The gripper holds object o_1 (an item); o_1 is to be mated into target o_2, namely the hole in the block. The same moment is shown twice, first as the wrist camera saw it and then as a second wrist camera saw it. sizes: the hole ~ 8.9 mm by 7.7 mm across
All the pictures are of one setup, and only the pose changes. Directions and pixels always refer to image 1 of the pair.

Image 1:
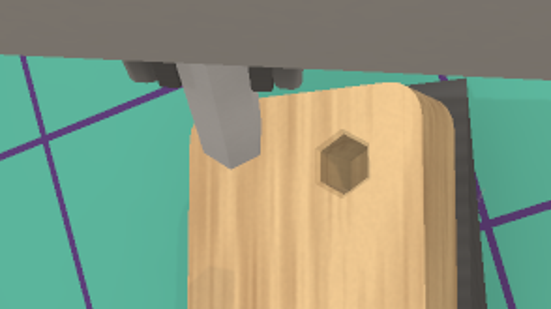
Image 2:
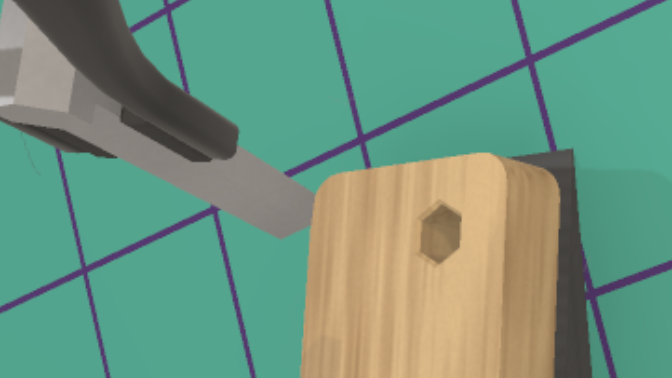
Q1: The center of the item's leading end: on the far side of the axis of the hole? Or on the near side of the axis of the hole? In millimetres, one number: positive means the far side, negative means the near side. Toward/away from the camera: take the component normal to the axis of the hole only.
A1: 4.0
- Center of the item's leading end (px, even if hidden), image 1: [232, 139]
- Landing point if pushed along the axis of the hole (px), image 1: [316, 164]
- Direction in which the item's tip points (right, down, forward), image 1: [-0.06, 0.21, 0.98]
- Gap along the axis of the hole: 22.6 mm

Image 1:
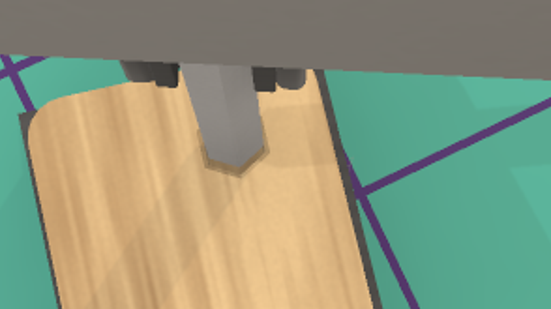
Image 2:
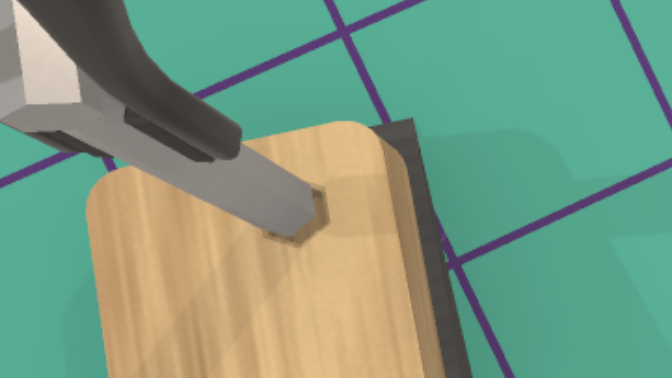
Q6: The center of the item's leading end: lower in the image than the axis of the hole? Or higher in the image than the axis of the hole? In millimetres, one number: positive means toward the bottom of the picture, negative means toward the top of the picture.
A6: 0.0
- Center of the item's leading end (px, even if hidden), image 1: [232, 137]
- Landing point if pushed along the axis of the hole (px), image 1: [233, 141]
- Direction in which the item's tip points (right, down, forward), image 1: [-0.06, 0.20, 0.98]
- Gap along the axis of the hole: 2.8 mm

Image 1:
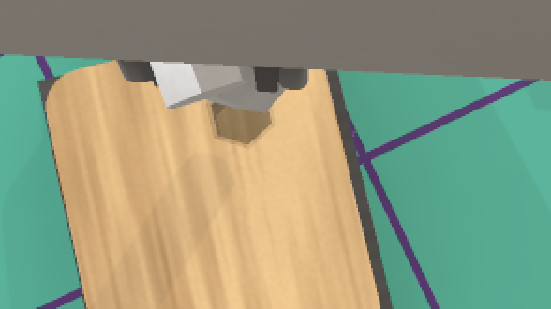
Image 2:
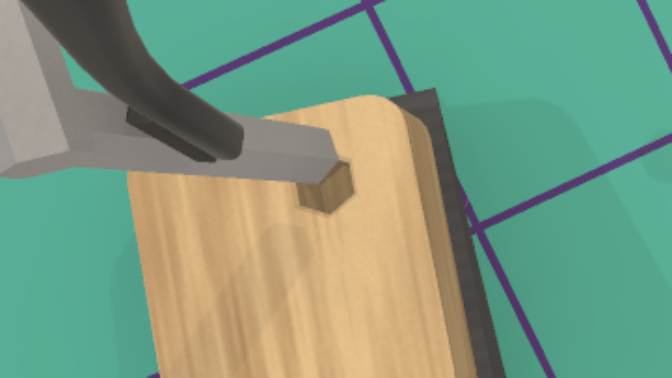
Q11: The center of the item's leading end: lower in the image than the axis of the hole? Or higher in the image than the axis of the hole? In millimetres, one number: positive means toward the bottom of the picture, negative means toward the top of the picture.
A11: -2.2
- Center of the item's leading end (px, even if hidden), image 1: [254, 83]
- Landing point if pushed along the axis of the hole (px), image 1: [259, 98]
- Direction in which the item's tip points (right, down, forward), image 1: [0.01, 0.00, 1.00]
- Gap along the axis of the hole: 11.4 mm

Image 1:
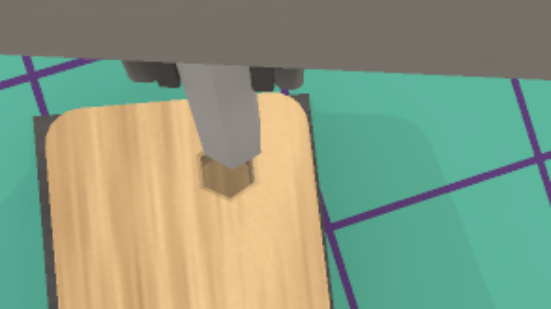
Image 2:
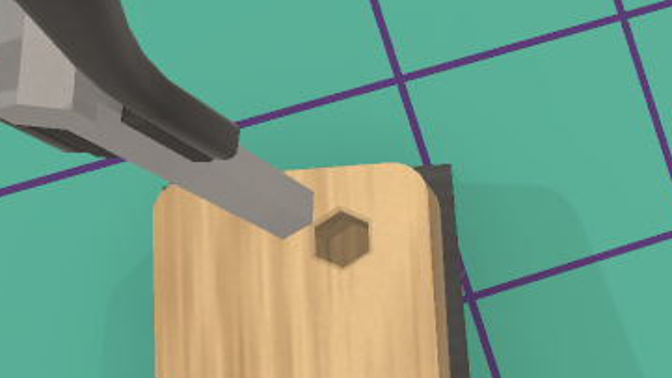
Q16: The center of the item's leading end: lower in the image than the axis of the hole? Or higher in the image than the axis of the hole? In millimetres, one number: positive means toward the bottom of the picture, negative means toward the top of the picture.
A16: 1.5
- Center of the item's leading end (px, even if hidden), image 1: [232, 139]
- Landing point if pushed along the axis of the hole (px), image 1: [222, 178]
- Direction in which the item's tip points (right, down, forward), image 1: [-0.06, 0.21, 0.98]
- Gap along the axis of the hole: 26.7 mm

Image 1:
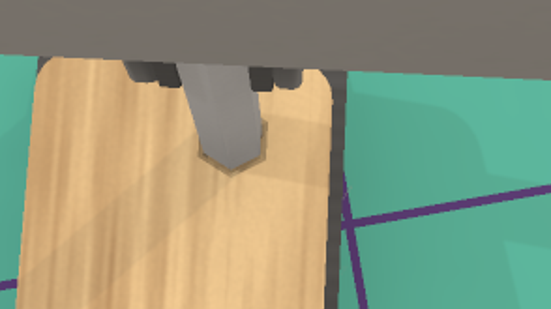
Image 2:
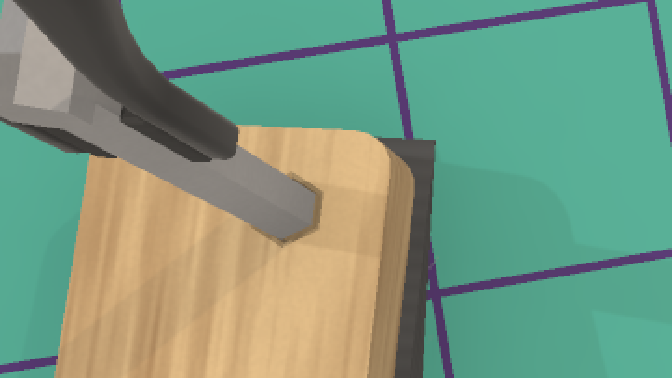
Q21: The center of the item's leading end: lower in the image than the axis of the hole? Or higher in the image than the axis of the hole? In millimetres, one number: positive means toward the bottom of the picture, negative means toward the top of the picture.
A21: 0.0
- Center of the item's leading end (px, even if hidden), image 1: [232, 139]
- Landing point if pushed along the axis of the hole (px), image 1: [233, 139]
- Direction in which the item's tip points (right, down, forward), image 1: [-0.06, 0.21, 0.98]
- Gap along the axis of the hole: 0.1 mm
